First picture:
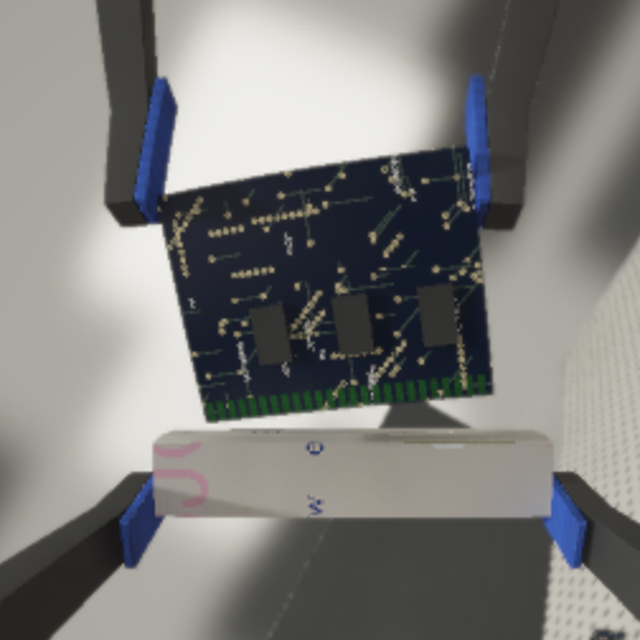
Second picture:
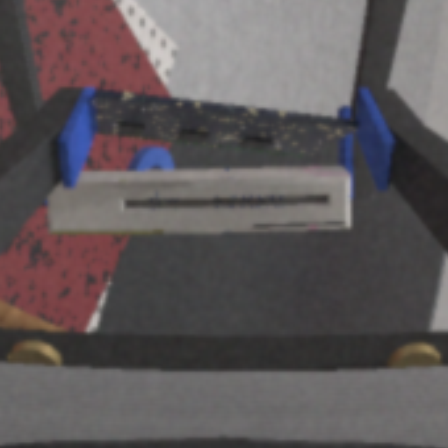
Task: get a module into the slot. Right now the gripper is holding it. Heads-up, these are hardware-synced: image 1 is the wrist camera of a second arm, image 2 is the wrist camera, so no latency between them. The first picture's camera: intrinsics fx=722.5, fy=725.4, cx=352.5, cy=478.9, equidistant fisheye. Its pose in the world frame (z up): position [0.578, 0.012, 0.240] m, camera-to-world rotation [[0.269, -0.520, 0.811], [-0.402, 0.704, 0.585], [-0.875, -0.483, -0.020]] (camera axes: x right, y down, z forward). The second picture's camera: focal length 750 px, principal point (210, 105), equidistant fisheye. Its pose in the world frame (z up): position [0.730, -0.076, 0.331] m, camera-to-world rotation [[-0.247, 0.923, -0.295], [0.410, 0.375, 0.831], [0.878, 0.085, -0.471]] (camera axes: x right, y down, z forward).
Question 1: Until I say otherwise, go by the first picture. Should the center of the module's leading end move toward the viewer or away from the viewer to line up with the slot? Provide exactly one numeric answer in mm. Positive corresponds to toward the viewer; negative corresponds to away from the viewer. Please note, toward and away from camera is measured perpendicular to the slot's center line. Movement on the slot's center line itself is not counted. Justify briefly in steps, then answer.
The first picture: leading end at (345, 407), slot at (317, 431)
The second picture: leading end at (201, 142), slot at (226, 203)
Let g be the gap along the axis, d the offset away from the first picture's camera, and s the offset to the right in the first picture
s ≈ 5.3 mm
In the first picture it looks 4.1 mm out along the axis: 1.0 g + 0.1 d = 4.1
In the second picture it looks -15.1 mm out along the axis: 0.22 g + 0.97 d - 0.05 s = -15.1
Solving: g = 5.8 mm, d = -16.6 mm
So: -16.6
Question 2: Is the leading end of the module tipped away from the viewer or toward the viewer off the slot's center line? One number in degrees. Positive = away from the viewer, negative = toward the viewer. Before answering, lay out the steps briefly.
If it were straight, the module would be seen about 86° from end-on
It's seen about 69° from end-on
Its rear end leans 86 - 69 = 17° toward the viewer, so its leading end points away from the viewer
So: 17
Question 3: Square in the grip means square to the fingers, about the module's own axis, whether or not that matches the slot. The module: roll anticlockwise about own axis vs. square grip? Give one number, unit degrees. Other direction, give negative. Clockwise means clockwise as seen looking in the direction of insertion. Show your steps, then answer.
Across its leading end, its midline runs from (210, 422) to (490, 394)
Square in the fingers, that would run from (207, 426) to (489, 390)
So it's rolled about 5° clockwise
So: -5
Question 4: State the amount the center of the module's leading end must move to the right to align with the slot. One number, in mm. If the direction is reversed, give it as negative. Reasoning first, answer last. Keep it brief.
Leading end at (345, 407), slot at (317, 431)
Gap along the axis ≈ 5.8 mm
Pushed straight in, it lands at (345, 441)
Its miss has a component of 28.5 px to the right
Scale that way ≈ 5.37 px/mm
Offset = 28.5 / 5.37 = 5.3 mm
So: -5.3
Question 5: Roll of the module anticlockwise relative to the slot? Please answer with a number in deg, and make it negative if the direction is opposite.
-8
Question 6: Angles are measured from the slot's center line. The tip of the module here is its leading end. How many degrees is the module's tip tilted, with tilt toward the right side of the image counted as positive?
9°
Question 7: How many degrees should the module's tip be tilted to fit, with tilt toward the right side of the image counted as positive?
-9°
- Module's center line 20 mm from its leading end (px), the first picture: (327, 296)
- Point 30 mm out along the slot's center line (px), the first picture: (316, 279)
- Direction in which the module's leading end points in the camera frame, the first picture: [0.15, 0.88, 0.44]
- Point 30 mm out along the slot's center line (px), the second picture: (229, 234)
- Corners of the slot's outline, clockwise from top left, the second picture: (123, 200), (328, 195), (328, 204), (123, 209)
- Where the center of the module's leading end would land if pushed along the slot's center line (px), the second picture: (201, 139)
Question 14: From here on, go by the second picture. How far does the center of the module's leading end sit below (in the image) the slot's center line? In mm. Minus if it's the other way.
-16.2
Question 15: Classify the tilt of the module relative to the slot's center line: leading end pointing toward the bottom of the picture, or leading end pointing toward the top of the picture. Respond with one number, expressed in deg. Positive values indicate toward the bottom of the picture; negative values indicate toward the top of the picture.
17
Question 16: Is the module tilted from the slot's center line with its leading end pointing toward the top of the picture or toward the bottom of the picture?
Down
